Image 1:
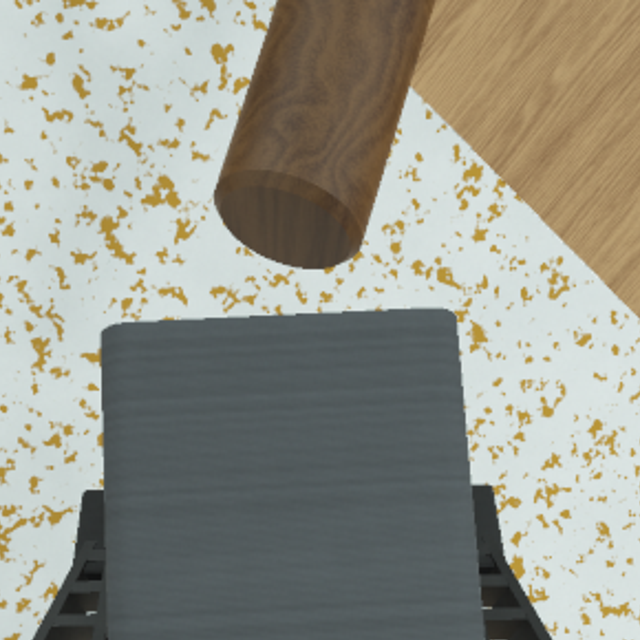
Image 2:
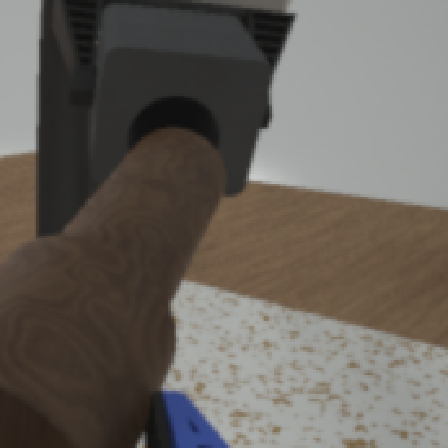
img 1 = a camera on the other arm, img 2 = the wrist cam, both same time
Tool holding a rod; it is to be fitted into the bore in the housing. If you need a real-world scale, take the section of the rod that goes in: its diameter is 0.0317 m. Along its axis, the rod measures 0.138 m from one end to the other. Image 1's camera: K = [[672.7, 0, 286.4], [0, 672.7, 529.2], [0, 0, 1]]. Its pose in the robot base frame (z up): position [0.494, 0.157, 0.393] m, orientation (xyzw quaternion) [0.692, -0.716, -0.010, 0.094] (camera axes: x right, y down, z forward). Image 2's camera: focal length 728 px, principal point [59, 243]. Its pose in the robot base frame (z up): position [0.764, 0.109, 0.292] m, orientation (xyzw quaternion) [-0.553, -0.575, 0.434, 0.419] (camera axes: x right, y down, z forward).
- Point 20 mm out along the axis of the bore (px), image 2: [179, 163]
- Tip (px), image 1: [284, 231]
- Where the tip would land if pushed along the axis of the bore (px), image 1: [293, 379]

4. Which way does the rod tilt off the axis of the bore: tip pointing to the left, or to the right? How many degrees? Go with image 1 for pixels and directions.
Left, 20 degrees

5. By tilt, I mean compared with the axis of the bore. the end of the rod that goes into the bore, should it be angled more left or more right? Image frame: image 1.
right
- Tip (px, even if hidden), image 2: [177, 174]
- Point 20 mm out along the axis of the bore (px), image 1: [277, 286]
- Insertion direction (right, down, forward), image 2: [0.04, -0.51, 0.86]
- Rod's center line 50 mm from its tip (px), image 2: [132, 243]
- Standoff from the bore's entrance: 31.1 mm
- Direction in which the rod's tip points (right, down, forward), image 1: [-0.29, 0.95, -0.10]
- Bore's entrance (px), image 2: [173, 139]
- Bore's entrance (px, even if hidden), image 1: [283, 381]
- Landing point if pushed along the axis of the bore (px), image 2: [168, 136]

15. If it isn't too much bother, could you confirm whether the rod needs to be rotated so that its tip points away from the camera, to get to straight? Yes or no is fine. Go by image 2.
No

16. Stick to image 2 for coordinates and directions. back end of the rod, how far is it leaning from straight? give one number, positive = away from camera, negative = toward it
-9°
